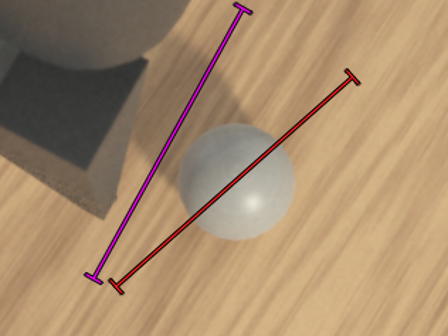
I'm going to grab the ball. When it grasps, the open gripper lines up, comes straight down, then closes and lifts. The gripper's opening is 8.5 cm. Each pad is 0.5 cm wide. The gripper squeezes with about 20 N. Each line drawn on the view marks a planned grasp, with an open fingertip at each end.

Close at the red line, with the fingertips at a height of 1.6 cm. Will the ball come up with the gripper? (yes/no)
yes
